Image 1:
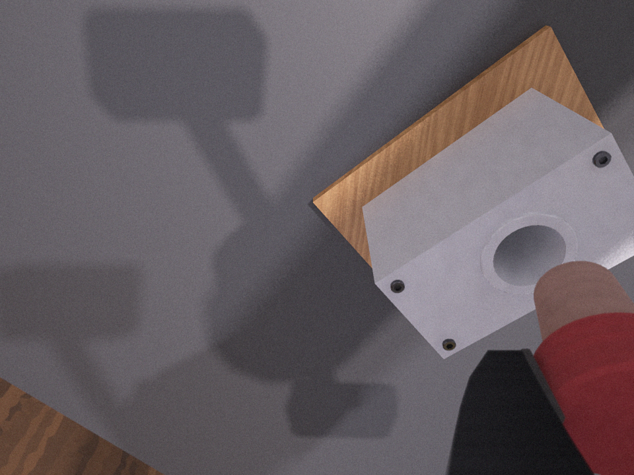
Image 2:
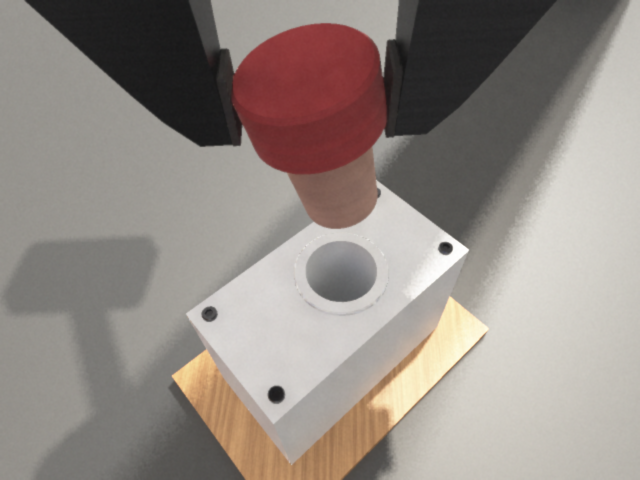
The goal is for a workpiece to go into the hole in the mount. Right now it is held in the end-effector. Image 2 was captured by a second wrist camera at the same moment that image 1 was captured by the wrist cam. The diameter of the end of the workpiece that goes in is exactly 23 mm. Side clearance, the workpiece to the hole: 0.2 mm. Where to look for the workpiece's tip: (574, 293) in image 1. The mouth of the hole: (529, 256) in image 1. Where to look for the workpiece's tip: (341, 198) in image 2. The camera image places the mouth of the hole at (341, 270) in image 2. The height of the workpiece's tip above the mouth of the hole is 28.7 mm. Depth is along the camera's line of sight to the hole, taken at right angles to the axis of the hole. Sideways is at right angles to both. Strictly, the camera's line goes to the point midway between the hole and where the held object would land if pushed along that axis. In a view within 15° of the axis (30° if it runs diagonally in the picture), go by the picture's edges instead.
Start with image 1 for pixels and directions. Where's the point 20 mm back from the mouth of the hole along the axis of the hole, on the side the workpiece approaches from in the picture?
(555, 292)
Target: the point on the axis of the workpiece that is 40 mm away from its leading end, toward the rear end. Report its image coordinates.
(626, 411)
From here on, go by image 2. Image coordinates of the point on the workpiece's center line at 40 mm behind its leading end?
(306, 83)
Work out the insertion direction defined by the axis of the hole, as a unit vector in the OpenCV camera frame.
[0.03, 0.58, 0.82]
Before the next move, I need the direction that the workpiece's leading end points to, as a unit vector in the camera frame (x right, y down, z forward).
[0.22, 0.55, 0.81]
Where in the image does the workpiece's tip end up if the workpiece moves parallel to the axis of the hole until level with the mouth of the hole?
(340, 254)
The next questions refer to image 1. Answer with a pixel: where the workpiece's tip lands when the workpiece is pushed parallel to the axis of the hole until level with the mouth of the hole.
(533, 240)
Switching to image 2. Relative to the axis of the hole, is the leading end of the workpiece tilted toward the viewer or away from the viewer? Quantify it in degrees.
Away, 1.4°
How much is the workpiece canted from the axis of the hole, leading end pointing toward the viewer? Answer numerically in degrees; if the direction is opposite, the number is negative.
-1.4
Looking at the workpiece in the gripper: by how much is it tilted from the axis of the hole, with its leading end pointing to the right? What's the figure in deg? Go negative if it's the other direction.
11.0
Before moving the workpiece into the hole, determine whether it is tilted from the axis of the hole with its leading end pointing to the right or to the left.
Right
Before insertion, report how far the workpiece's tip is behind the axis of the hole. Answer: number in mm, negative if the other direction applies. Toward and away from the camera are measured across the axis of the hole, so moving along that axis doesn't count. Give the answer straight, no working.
6.0
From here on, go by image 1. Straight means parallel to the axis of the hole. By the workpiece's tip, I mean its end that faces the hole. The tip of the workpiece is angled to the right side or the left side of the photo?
It is angled to the right side.
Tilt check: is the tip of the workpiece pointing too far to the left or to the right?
right
